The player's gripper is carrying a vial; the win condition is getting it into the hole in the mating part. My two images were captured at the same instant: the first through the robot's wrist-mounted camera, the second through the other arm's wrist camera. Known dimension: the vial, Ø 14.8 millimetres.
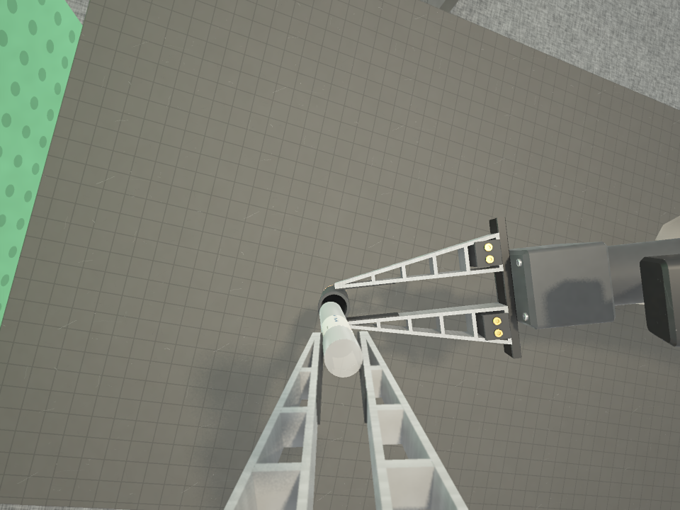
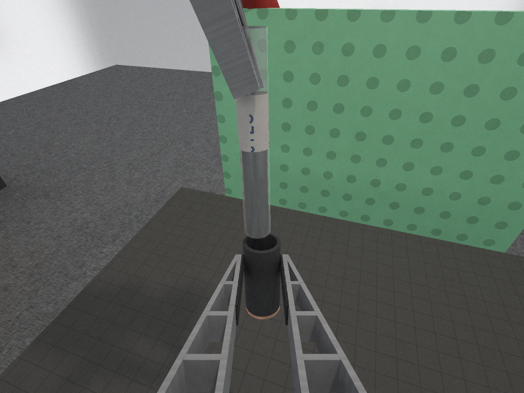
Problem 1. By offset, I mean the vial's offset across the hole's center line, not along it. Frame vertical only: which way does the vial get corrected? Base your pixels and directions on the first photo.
Toward the top
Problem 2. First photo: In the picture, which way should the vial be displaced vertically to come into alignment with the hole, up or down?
Up
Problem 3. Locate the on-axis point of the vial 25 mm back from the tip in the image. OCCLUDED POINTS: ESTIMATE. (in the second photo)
(256, 193)
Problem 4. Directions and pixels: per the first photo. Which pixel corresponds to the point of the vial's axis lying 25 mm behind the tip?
(332, 319)
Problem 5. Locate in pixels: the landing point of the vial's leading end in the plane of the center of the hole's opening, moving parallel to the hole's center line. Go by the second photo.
(257, 239)
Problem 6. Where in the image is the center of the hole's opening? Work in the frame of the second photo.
(261, 241)
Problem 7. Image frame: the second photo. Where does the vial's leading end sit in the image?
(257, 232)
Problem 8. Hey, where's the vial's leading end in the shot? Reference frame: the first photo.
(330, 312)
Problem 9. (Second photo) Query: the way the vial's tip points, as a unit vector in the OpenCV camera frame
[0.03, 0.89, 0.46]
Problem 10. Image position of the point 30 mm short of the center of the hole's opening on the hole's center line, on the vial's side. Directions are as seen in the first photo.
(333, 315)
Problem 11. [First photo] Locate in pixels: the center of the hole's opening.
(333, 307)
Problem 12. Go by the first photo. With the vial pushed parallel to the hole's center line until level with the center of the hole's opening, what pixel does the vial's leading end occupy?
(330, 311)
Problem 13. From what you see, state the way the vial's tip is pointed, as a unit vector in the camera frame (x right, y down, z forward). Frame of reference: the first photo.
[-0.08, -0.01, 1.00]
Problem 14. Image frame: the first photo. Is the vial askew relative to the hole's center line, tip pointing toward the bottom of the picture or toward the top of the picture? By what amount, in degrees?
0°
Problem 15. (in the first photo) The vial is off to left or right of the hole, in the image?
Left
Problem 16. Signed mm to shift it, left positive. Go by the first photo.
-2 mm
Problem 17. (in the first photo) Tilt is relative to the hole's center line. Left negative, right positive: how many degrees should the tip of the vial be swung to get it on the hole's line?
4°
